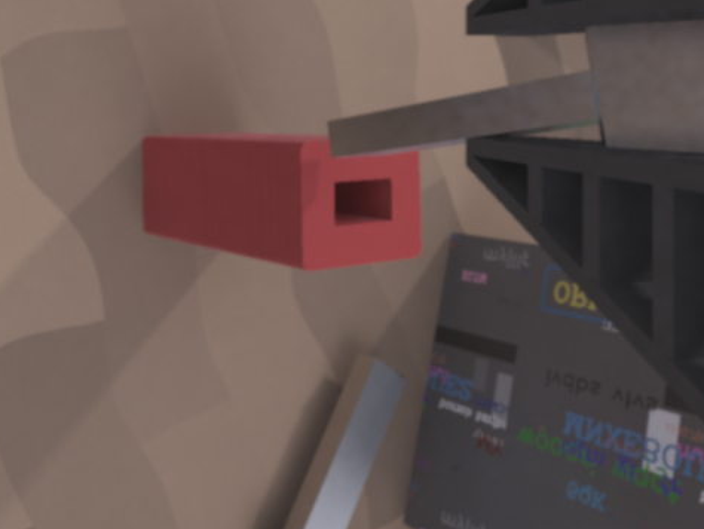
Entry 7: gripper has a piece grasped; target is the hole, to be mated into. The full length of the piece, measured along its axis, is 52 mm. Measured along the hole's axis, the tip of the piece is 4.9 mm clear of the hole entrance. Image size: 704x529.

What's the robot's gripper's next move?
Tilt the piece's rear end 8° down in the image and 2° toward the camera, pivoting on its tip. Shift the piece 8.0 mm down in the image and 7.0 mm away from the camera. Then push it straight in.
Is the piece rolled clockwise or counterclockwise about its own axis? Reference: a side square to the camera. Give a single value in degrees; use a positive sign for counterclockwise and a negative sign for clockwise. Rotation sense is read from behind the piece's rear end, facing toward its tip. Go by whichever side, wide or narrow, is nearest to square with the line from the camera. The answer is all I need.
-5
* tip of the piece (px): x=353, y=138
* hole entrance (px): x=363, y=201
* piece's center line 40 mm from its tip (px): x=674, y=85
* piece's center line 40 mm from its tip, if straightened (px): x=668, y=148
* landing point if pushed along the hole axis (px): x=327, y=138
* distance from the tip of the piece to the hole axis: 10.6 mm
